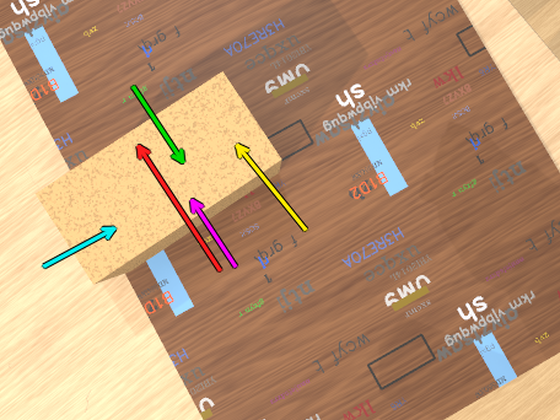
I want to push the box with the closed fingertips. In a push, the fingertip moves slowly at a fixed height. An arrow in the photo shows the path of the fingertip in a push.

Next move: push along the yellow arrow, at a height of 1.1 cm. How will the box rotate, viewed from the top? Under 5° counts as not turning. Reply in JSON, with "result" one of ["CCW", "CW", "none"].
{"result": "CCW"}
